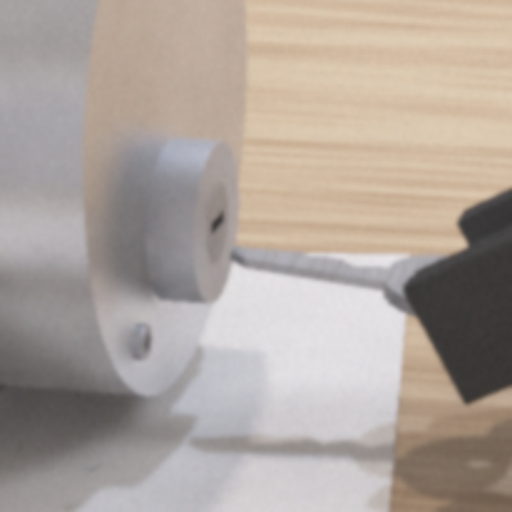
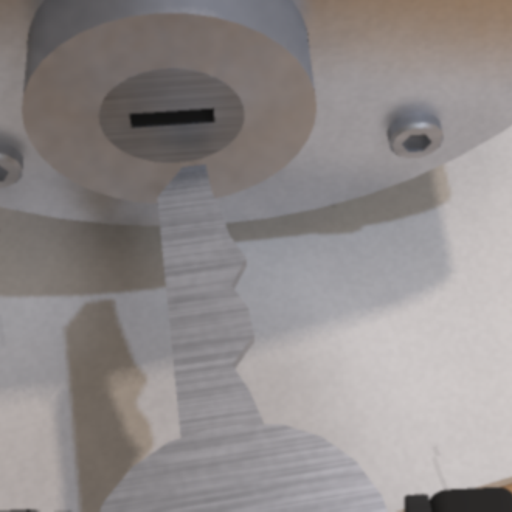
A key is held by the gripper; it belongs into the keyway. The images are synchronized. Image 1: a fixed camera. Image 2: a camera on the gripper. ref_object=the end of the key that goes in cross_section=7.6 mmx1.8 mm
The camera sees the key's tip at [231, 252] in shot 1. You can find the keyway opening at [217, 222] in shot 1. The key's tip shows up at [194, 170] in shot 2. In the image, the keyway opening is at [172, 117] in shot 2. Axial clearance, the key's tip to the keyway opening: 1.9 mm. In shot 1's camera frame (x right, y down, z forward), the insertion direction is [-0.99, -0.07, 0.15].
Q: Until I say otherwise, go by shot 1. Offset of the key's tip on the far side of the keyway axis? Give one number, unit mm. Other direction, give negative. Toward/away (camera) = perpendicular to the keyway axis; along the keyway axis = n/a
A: 3
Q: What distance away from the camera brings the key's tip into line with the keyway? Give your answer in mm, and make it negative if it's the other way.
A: -3
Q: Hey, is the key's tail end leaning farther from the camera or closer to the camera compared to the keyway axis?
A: farther
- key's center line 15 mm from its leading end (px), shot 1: [319, 267]
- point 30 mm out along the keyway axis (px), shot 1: [392, 234]
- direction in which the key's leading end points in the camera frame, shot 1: [-0.99, -0.16, 0.05]
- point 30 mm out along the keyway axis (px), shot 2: [179, 411]
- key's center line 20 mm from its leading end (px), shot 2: [217, 363]
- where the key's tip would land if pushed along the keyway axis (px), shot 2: [194, 154]
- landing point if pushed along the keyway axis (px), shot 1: [220, 252]
